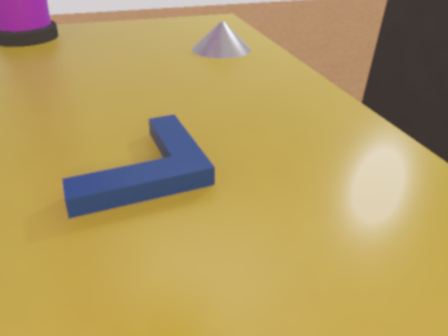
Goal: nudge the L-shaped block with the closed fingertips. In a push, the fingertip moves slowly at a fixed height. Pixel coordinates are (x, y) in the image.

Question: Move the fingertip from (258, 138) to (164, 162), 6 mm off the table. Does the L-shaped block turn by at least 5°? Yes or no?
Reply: No

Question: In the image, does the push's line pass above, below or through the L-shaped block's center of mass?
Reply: Through it

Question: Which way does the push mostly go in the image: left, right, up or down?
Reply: left
